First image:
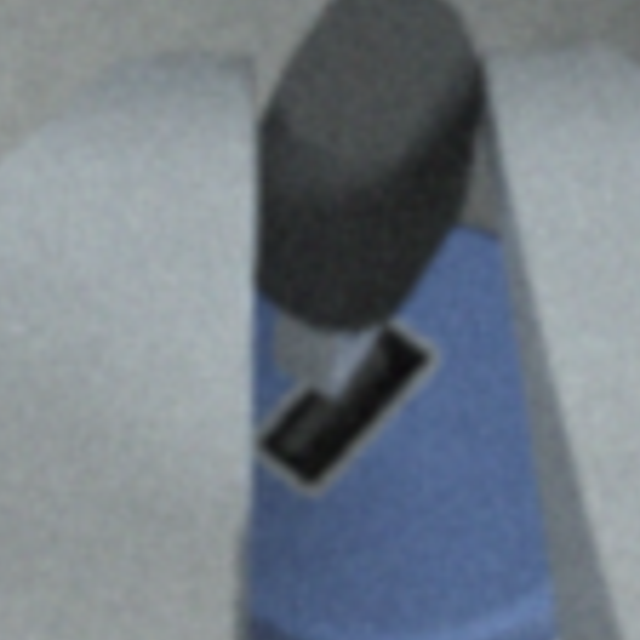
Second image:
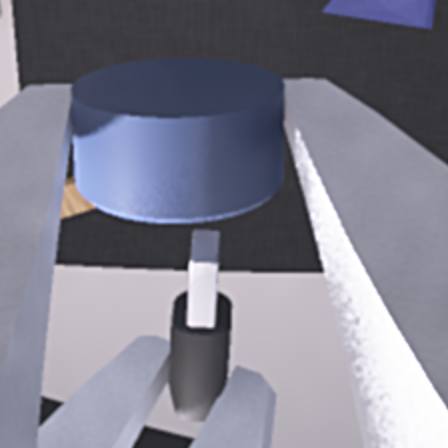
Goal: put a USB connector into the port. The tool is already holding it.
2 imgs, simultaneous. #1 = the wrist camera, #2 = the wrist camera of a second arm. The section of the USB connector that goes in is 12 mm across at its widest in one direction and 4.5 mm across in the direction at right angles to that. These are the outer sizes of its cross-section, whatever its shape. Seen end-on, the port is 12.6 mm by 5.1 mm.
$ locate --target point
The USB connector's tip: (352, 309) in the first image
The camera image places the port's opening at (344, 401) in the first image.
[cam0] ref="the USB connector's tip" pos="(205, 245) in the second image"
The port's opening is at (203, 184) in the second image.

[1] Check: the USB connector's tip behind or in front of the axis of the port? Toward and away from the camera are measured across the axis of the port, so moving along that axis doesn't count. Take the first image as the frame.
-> behind

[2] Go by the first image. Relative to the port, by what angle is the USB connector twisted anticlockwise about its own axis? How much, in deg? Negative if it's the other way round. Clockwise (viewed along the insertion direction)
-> 10

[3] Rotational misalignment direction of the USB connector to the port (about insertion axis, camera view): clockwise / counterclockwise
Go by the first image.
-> counterclockwise

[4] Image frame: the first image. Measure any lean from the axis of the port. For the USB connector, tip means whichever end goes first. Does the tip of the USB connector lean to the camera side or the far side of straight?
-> It leans to the far side, by 2°.

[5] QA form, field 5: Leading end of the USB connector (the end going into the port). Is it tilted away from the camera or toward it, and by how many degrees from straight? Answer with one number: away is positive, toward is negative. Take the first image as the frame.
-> 2°

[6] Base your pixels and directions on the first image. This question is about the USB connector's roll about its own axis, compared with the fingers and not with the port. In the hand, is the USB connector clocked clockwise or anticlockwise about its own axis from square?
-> clockwise

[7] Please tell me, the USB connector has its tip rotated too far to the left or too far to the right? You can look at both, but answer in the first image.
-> Too far to the left.

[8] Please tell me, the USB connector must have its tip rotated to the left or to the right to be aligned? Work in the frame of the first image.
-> To the right.
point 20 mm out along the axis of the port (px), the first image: (339, 266)
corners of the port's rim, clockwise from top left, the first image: (375, 314), (434, 357), (312, 490), (253, 445)
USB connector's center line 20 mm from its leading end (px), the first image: (363, 164)
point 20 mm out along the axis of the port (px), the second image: (205, 296)
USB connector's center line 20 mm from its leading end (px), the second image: (200, 349)
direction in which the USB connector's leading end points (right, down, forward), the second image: [0.03, -0.98, -0.19]
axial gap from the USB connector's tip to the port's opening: 11.4 mm
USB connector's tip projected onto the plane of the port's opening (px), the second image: (204, 180)
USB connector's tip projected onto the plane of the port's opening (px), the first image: (354, 382)
